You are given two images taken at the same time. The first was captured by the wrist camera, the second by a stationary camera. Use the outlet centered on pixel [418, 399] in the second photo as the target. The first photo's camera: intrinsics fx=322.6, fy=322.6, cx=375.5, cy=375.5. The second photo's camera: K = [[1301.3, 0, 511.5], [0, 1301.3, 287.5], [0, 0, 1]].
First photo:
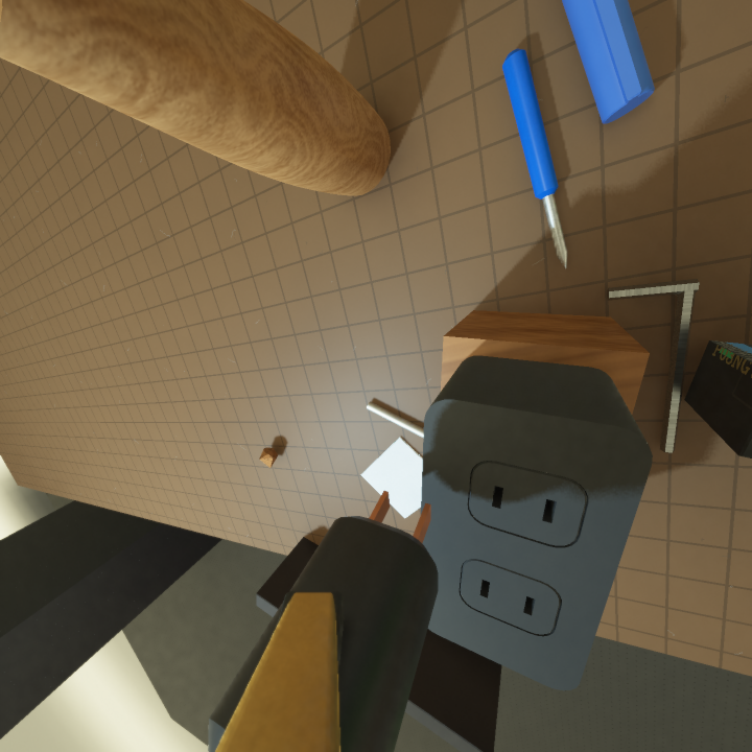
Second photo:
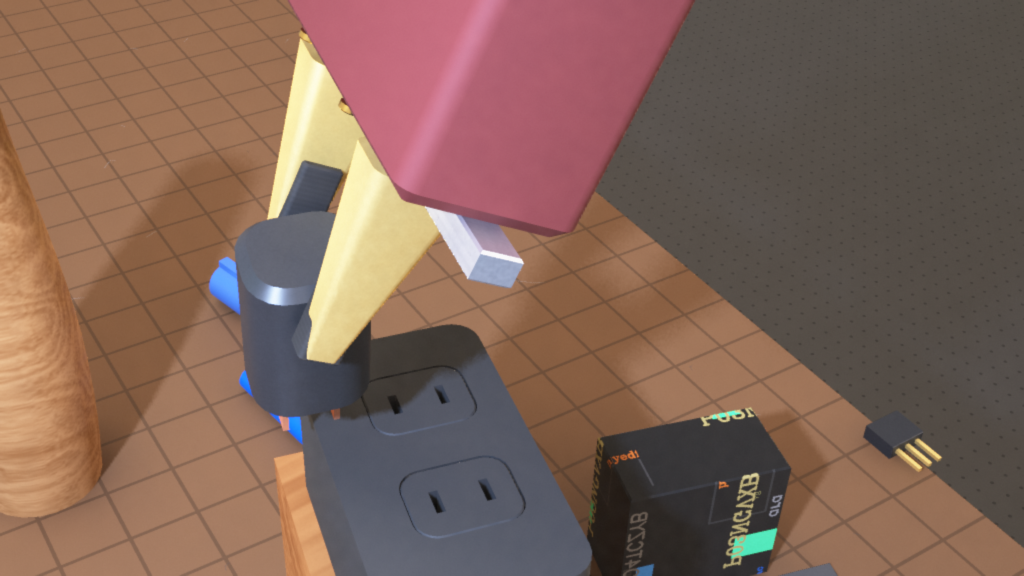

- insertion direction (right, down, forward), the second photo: [-0.04, 0.79, 0.61]

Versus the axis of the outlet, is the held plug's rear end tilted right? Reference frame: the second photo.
yes

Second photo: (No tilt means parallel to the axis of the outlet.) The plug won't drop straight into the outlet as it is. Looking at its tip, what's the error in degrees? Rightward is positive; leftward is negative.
-2°
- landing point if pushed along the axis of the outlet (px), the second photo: [310, 437]
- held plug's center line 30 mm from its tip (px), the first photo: [360, 610]
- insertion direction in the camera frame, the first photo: [0.43, -0.32, 0.84]
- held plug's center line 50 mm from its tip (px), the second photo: [304, 276]
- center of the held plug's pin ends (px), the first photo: [407, 503]
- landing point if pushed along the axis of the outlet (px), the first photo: [415, 488]

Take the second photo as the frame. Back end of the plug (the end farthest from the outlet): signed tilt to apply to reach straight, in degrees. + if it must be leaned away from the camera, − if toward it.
9°

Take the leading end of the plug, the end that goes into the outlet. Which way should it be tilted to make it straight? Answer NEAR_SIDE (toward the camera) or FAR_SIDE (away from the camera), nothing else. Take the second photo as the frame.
NEAR_SIDE
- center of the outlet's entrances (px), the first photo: [522, 504]
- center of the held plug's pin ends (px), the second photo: [308, 415]
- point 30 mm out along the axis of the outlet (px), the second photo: [417, 309]
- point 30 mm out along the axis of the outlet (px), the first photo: [515, 608]

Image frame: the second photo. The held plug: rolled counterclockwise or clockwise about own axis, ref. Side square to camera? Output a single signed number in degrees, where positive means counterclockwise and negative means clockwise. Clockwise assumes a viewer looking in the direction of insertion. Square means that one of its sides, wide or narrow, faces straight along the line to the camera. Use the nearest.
12

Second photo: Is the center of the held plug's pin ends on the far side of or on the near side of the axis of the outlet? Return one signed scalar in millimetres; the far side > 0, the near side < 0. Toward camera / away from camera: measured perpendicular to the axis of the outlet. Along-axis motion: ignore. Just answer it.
-11.7

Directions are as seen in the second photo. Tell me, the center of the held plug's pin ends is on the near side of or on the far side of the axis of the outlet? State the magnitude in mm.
near side, 11.7 mm

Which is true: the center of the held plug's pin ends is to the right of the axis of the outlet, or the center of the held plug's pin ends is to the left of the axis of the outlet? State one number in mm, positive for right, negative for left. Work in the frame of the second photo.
-27.9

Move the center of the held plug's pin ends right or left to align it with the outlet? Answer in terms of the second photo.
right
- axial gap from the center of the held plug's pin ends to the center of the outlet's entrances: 7.3 mm

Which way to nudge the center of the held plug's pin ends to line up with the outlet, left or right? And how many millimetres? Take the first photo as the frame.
right, 28.7 mm

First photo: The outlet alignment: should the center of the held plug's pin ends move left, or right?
right
